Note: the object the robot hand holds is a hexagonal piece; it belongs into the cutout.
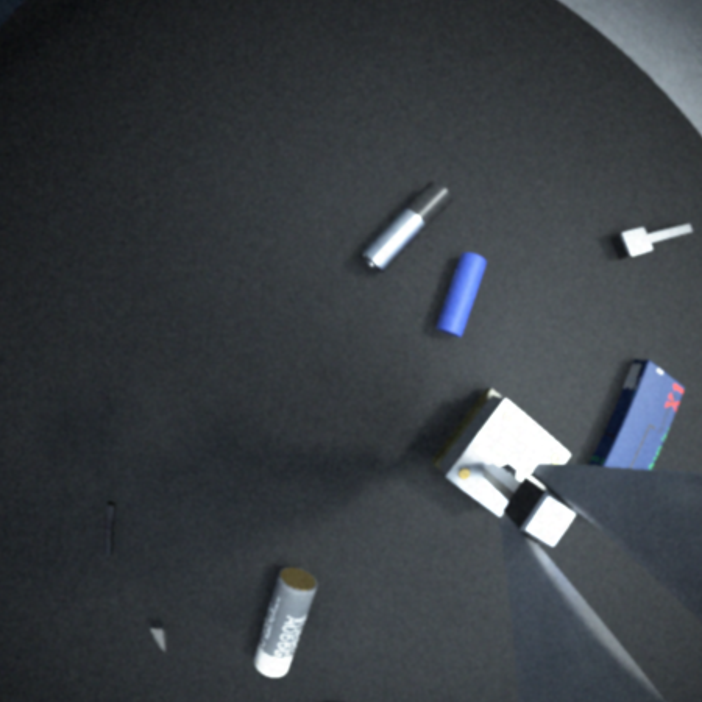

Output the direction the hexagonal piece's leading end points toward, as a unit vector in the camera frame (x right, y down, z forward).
[0.00, -0.15, 0.99]
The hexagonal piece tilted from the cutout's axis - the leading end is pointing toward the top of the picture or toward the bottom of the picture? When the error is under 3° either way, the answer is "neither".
neither
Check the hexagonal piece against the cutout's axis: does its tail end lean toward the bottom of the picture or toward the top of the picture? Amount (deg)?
2° up
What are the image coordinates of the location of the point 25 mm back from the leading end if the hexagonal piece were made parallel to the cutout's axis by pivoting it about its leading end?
(509, 491)
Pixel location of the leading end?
(491, 472)
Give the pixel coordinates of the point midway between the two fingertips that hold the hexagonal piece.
(521, 493)
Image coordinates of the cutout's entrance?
(505, 475)
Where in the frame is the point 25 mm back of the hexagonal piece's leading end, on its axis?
(511, 488)
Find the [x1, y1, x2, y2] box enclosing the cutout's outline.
[495, 464, 516, 486]
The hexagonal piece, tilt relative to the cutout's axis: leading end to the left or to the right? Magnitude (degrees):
1° left
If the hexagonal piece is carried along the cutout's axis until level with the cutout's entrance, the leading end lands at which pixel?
(489, 469)
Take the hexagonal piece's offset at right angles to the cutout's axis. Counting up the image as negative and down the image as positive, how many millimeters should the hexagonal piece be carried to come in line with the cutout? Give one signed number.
+2.4 mm
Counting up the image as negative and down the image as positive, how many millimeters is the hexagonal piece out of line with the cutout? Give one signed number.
-2.4 mm
